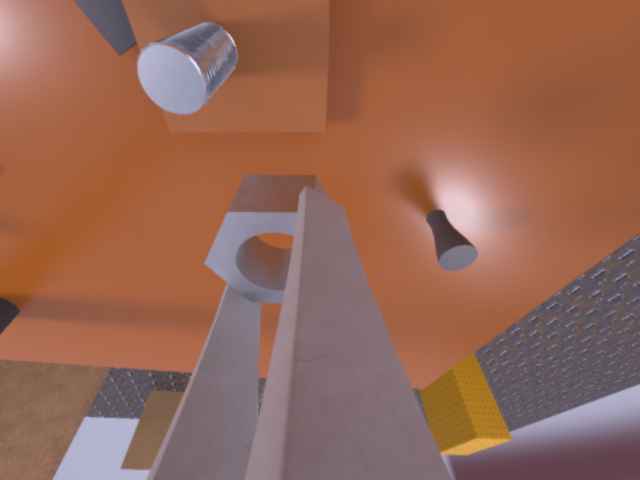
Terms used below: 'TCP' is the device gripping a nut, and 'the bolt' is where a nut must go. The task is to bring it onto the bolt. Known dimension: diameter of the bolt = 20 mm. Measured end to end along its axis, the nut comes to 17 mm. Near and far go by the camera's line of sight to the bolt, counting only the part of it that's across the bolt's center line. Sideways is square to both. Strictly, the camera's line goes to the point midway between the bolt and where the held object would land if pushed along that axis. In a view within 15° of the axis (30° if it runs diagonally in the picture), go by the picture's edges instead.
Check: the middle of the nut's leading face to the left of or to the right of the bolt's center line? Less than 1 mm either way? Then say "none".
Right

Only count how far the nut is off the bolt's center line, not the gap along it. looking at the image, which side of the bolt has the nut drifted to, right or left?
right

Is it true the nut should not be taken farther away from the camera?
Yes
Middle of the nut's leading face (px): [284, 223]
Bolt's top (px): [171, 82]
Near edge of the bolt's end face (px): [180, 51]
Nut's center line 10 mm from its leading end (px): [280, 245]
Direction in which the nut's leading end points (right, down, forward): [0.01, -0.66, 0.75]
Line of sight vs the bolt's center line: 27°
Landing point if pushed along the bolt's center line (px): [289, 174]
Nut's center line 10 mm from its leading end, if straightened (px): [282, 246]
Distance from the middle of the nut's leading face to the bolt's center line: 45 mm
